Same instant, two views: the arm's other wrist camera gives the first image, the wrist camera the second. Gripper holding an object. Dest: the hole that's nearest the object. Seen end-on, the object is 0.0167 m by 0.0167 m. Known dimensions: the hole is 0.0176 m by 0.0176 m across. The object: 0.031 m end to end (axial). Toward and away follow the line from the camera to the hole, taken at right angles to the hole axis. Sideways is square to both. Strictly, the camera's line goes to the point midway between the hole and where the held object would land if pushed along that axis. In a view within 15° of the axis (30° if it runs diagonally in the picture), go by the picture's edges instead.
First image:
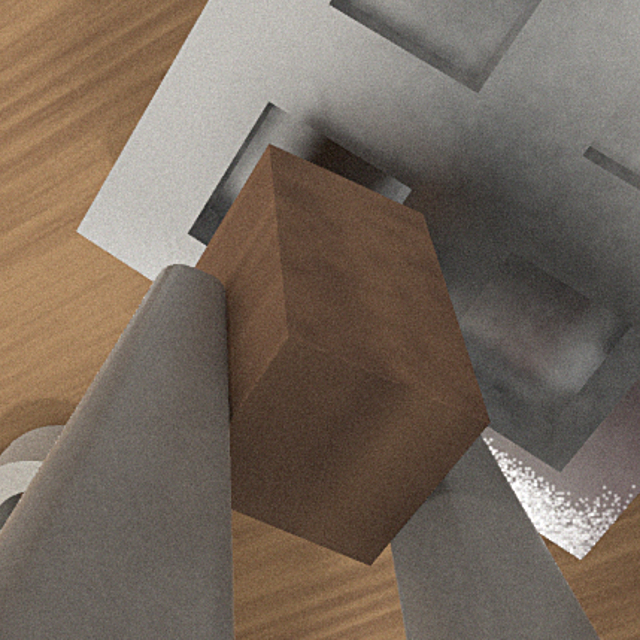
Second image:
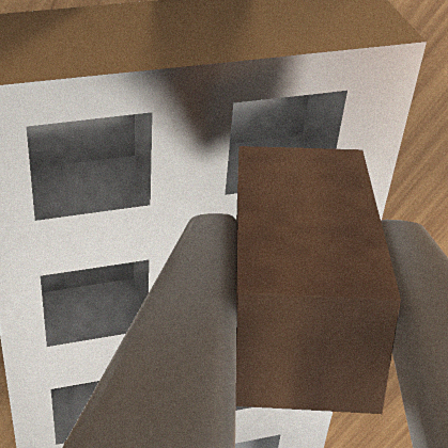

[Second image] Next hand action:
Swing the object's rear end 11.9 degrees right and 15.7 degrees to the far side, pivoting on its tip. Move the object 2.3 mm right. Then push it straight in.
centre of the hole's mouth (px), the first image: (295, 212)
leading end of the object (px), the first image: (303, 244)
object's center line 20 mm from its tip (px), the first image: (319, 369)
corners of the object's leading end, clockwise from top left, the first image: (269, 142), (422, 213), (334, 338), (189, 274)
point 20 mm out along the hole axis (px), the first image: (266, 262)
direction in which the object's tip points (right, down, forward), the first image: [0.08, -0.48, 0.87]
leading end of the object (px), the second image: (296, 198)
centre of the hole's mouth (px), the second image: (284, 144)
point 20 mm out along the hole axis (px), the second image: (335, 234)
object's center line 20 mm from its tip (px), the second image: (306, 291)
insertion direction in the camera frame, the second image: [-0.23, -0.59, 0.78]
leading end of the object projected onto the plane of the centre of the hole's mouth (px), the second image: (270, 149)
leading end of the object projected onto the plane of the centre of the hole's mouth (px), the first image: (316, 217)
